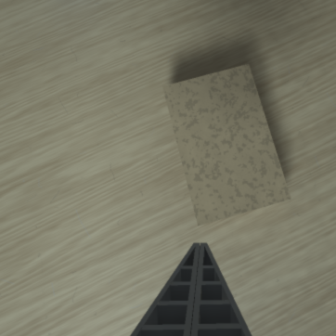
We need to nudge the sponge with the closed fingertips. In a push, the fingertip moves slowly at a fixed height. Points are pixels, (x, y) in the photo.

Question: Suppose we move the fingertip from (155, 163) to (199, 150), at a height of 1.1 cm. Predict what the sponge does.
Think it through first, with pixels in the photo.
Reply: In the photo, it goes mostly right.
The center of mass is at (224, 143).
The push's line passes through the center of mass.
Pushing right, through the center of mass, slides it with almost no turn.
Answer: It slides along with almost no turn.
